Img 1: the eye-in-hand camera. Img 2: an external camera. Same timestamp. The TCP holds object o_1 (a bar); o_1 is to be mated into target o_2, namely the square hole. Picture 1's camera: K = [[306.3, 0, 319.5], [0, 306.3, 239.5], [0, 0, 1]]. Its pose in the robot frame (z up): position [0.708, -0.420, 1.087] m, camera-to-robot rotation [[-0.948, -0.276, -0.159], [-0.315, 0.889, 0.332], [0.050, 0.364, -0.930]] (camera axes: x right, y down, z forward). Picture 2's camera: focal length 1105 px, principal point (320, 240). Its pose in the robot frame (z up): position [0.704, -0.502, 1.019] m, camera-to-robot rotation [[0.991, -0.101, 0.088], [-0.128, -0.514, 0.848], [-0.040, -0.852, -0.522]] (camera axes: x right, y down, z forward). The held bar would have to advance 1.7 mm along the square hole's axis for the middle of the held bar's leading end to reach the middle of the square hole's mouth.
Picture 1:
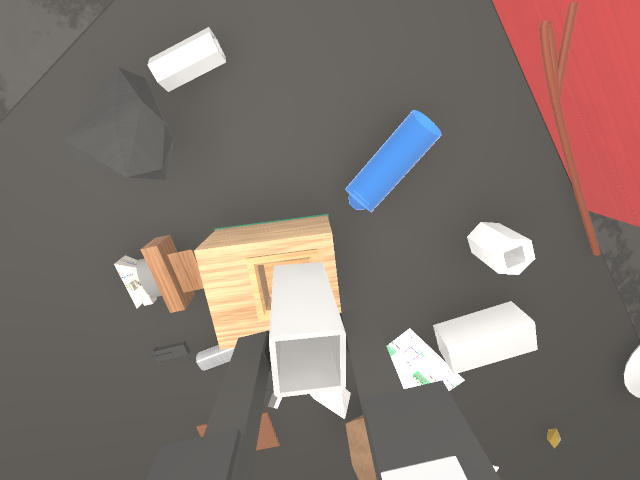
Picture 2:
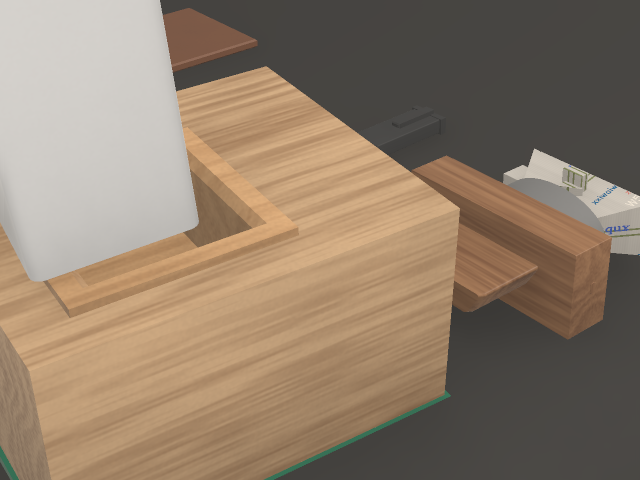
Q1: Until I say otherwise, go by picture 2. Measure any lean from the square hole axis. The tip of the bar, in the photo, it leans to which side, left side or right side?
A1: right
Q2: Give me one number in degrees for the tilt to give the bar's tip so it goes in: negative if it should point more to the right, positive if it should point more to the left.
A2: +4.6°
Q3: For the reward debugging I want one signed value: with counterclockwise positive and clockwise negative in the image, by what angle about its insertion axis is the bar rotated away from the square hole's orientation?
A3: -5.1°
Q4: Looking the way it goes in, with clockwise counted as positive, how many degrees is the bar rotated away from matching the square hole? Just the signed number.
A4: +5.1
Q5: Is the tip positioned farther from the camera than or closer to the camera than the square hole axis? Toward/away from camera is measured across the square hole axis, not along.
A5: Closer
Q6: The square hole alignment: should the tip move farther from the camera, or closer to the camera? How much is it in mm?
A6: Farther, 3 mm
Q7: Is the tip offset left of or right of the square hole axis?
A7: Left
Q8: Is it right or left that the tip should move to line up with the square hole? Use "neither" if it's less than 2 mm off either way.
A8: Right
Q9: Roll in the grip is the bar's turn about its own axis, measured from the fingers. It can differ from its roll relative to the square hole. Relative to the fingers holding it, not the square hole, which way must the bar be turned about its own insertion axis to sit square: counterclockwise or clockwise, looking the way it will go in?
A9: Counterclockwise
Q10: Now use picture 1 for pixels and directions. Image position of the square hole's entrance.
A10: (286, 286)
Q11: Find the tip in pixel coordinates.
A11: (299, 286)
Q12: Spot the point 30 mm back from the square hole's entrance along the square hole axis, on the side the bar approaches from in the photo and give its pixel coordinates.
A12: (283, 312)
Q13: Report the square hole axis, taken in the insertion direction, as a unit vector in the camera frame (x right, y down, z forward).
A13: [-0.04, -0.30, 0.95]
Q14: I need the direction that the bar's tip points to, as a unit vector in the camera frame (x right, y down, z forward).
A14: [-0.12, -0.32, 0.94]
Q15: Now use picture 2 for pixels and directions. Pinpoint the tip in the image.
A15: (92, 212)
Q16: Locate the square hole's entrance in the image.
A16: (135, 207)
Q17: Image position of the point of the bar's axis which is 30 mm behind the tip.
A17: (54, 58)
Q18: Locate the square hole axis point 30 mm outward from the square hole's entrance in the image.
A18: (117, 55)
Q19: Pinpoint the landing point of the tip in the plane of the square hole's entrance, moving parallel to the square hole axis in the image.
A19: (93, 220)
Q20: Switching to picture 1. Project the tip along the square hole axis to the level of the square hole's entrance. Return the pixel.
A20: (299, 285)
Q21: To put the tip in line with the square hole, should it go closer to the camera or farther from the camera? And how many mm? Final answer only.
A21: Farther, 2 mm
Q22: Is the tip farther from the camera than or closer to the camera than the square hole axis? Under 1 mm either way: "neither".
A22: Closer
